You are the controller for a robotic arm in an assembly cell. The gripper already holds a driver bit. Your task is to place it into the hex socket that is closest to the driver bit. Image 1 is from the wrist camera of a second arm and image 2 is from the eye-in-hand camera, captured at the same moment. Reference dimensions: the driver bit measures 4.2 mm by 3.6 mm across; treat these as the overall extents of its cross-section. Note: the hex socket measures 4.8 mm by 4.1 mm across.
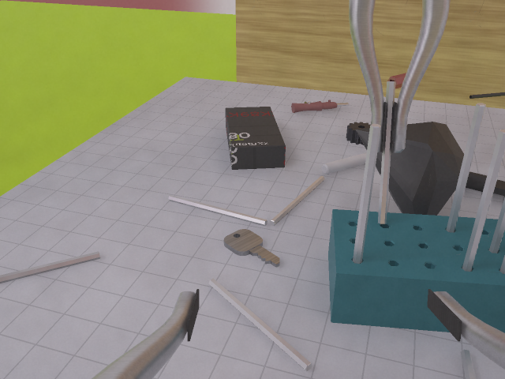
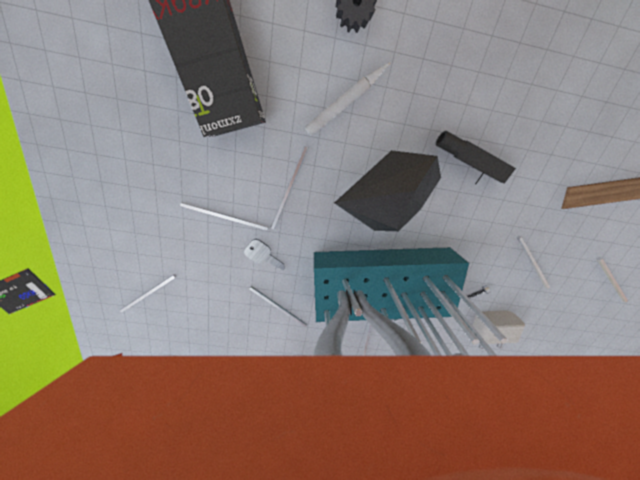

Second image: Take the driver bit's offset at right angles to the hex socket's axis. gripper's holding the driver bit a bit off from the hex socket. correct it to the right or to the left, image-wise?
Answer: to the right
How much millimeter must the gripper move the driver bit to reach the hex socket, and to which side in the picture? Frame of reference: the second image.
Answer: 1 mm to the right
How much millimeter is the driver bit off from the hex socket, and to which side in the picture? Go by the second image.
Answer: 1 mm to the left
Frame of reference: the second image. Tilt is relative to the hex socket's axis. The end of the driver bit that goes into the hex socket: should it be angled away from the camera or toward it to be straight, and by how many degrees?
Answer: Toward the camera, 20°
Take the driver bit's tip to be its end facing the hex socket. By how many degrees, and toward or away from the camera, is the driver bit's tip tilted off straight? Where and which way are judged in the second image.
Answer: 20 degrees, away from the camera.
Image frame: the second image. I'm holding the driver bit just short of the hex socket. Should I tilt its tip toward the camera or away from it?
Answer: Toward the camera.
